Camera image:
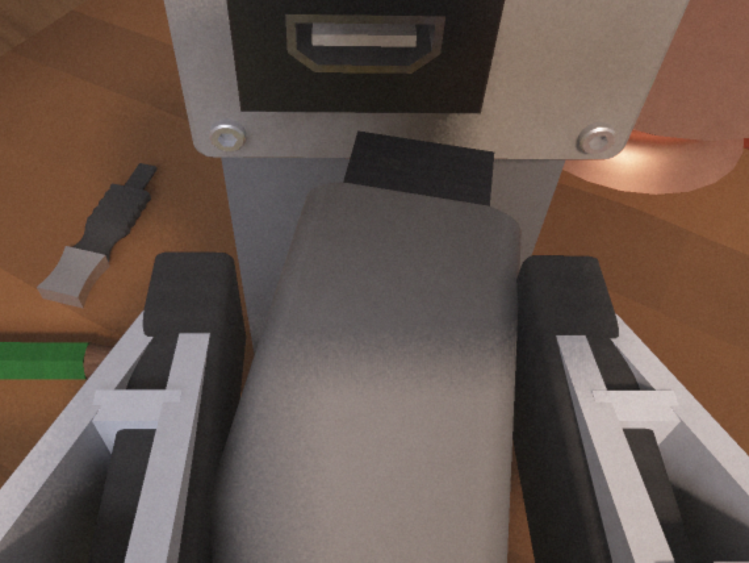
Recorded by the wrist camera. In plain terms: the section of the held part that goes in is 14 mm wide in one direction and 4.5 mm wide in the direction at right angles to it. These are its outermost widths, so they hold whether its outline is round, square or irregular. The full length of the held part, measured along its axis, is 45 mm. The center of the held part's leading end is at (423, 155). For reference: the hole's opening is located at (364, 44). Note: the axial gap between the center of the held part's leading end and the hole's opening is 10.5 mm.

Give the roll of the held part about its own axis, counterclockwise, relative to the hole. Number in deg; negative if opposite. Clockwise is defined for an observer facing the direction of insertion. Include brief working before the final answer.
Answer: Across its tip, its midline runs from (357, 145) to (490, 166)
Matched to the hole, that would run from (357, 146) to (490, 165)
So it's rolled about 1° clockwise
Final answer: -1
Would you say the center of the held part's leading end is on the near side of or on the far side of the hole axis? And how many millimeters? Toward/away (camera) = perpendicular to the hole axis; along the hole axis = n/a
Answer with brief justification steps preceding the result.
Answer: Tip at (423, 155), hole at (364, 44)
Gap along the axis ≈ 10.5 mm
Pushed straight in, it lands at (415, 93)
Its miss has a component of 53.9 px to the far side
Scale that way ≈ 7.61 px/mm
Offset = 53.9 / 7.61 = 7.1 mm
Final answer: 7.1 mm to the far side
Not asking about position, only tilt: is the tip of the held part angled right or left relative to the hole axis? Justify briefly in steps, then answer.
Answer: Tip at (423, 155)
30 mm back along its center line: (374, 420)
If it were straight, that would be at (456, 425)
The difference has a component of 81.5 px left
At about 13.2 px/mm, that's 81.5 / 13.2 = 6.2 mm
Its tail end leans asin(6.2 / 30) = 12° that way, so its tip points right
Final answer: right
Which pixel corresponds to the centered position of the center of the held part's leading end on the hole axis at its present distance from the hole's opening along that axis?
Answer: (367, 106)
